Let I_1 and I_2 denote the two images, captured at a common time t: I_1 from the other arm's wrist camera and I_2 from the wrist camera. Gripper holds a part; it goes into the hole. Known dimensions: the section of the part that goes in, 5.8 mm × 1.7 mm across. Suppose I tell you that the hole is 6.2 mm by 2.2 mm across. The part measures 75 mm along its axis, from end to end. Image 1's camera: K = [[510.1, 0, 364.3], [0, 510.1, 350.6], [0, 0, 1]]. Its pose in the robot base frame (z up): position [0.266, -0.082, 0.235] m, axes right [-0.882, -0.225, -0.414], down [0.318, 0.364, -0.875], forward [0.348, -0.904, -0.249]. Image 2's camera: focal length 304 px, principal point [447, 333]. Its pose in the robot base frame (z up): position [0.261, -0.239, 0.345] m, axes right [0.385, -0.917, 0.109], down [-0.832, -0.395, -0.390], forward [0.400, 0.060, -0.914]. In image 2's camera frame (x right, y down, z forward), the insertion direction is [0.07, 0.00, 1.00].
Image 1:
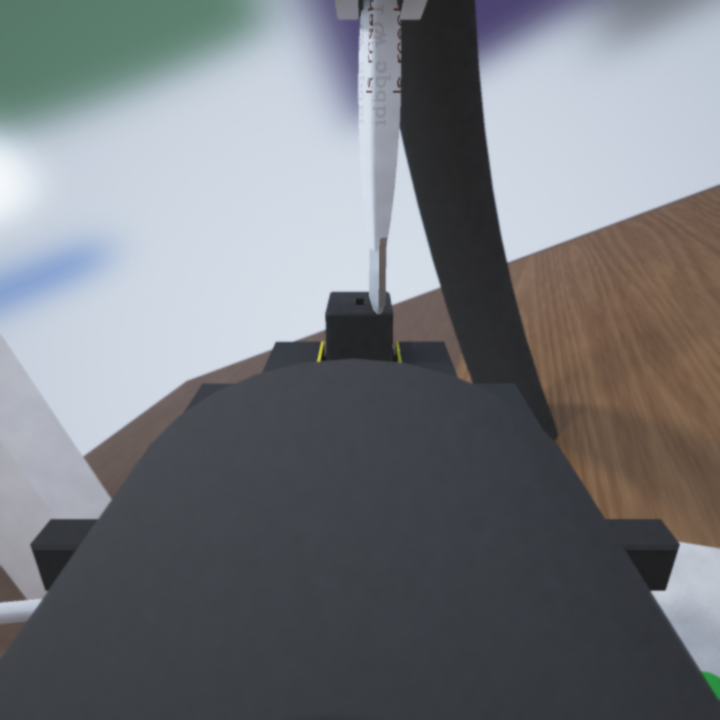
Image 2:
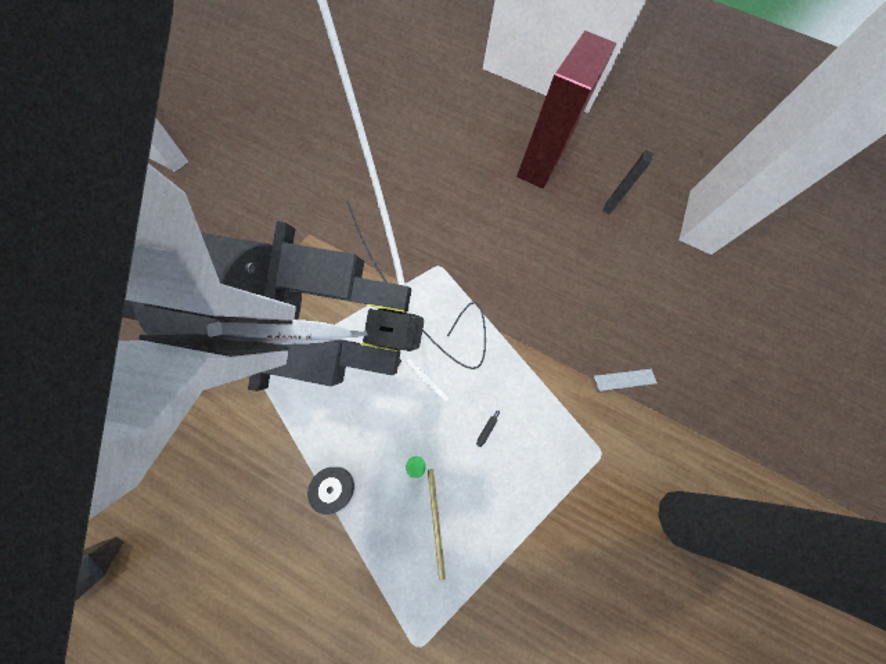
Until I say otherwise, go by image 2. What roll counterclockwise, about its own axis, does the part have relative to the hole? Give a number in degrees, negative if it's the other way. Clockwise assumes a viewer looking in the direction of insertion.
21
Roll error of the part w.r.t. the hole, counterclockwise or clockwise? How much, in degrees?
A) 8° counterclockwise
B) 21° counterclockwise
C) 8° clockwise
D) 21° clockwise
B
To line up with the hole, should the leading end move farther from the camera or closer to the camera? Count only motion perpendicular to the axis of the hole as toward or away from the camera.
Closer
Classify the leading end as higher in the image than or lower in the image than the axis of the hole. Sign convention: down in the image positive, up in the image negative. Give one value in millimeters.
2.6
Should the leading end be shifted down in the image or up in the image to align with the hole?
Up
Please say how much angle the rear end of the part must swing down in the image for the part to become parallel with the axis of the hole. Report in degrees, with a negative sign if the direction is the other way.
1
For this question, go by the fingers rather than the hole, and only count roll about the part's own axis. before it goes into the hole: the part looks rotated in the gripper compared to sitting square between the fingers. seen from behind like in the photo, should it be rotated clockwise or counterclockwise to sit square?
clockwise
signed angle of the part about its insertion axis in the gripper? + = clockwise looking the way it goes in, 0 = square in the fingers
-21°
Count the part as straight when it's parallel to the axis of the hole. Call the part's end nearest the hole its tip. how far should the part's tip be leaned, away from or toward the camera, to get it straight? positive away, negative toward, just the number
+6°
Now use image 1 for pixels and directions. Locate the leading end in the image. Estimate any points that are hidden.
[377, 311]
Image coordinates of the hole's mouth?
[359, 301]
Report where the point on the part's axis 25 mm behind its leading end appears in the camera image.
[378, 204]
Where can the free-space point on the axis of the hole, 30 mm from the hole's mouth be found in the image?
[359, 176]
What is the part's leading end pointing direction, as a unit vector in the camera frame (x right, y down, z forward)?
[0.00, 0.88, 0.47]
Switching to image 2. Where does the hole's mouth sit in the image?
[386, 329]
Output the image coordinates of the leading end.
[364, 334]
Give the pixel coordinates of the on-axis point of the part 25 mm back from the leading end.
[335, 333]
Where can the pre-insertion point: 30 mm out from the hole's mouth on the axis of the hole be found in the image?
[364, 328]
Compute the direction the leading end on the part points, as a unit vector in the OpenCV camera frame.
[0.17, 0.02, 0.99]
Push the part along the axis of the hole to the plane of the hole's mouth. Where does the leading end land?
[364, 334]
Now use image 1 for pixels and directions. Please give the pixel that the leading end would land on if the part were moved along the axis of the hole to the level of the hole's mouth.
[377, 313]
